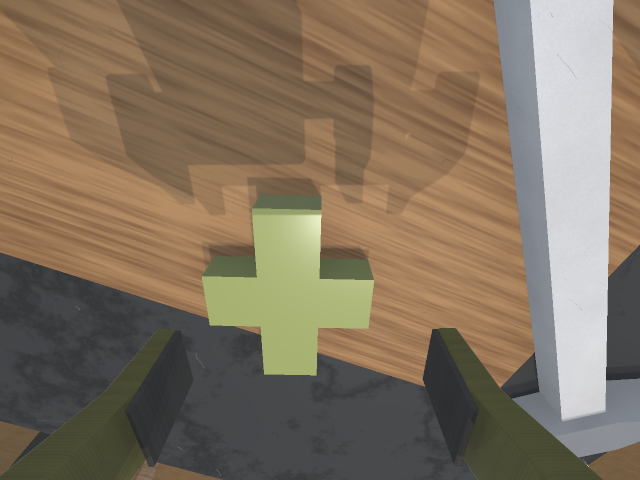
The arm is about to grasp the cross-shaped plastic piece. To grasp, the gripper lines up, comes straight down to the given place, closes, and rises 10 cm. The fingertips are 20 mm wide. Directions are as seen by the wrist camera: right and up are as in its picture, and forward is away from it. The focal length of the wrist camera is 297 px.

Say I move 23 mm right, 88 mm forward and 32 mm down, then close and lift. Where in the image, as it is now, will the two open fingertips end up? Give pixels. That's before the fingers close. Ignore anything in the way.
(293, 352) and (411, 351)

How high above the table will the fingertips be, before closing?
9 mm

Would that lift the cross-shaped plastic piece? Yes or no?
No

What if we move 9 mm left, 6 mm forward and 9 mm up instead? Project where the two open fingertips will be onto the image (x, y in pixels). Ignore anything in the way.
(169, 317) and (391, 316)

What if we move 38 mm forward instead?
(228, 320) and (394, 319)

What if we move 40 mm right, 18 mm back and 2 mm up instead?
(327, 375) and (628, 373)

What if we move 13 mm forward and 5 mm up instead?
(205, 326) and (412, 325)

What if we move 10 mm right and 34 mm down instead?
(223, 472) and (461, 471)

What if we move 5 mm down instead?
(188, 371) and (426, 370)
